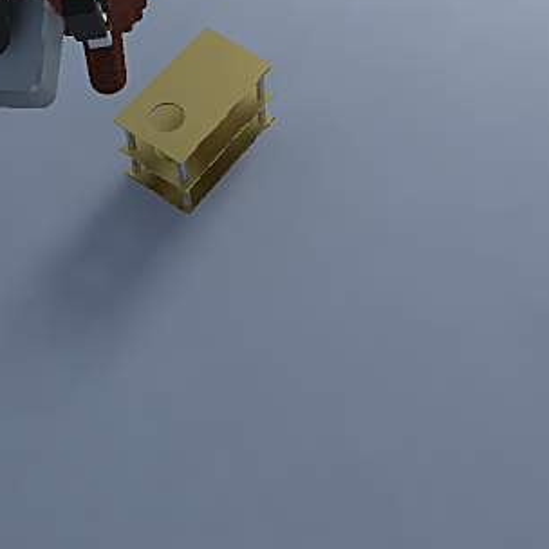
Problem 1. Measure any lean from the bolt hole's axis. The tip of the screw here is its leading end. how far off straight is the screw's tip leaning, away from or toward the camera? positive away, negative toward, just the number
+8°

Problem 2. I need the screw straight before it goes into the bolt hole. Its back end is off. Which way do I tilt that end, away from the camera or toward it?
Away from the camera.

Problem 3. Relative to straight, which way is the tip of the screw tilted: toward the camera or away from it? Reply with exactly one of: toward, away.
away

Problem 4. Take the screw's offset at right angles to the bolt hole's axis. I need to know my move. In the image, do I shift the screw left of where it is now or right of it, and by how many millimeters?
Right of it, 27.3 mm
